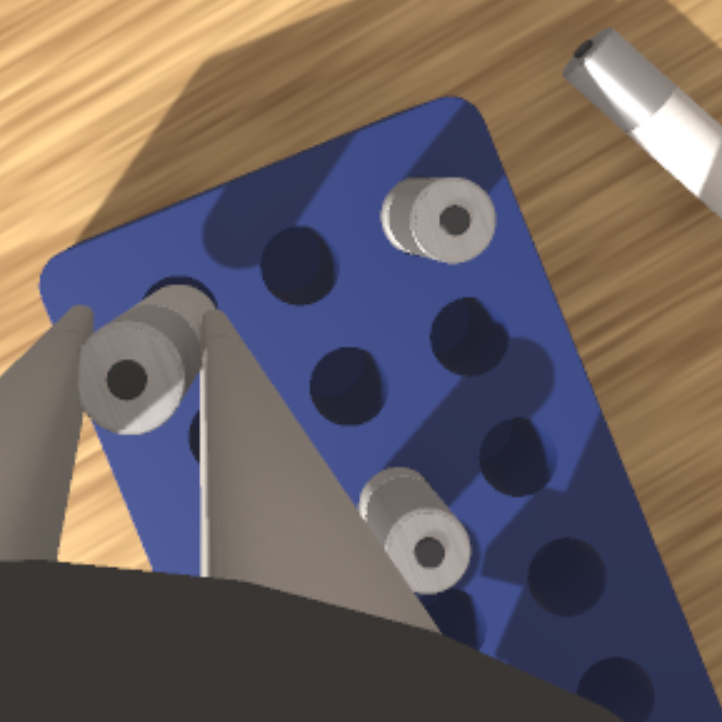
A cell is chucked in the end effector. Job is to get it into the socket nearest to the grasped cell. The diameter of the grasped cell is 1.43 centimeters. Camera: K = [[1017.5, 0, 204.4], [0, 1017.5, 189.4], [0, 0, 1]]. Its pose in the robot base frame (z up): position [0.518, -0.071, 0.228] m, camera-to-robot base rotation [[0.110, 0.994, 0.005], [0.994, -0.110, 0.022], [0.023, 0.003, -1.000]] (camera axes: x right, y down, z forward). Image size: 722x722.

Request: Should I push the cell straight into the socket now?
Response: Not yet. Swing the cell's back end 7° to the right, pivoting on its leading end. Then push it straight in.
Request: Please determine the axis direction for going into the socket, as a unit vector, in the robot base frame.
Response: [0.00, 0.00, -1.00]
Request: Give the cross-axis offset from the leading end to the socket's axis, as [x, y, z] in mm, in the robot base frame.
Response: [0.0, -0.1, 0.0]
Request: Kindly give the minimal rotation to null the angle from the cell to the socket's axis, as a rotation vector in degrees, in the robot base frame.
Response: [-7, 1, 0]
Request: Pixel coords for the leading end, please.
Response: [179, 325]
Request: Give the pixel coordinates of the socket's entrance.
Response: [179, 315]
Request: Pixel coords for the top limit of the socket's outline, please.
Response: [179, 275]
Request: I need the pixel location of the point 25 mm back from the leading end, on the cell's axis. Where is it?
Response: [157, 347]
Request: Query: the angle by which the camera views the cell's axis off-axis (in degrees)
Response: 11
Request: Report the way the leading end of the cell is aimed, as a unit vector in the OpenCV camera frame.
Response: [0.10, 0.00, 0.99]
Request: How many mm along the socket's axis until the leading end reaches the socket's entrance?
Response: Can't tell exactly when looking along the axis: probably 6 to 26 mm. A side view would help.
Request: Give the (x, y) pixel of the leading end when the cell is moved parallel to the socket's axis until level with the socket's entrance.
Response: [179, 315]
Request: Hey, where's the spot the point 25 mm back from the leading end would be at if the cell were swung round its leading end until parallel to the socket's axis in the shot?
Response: [178, 348]
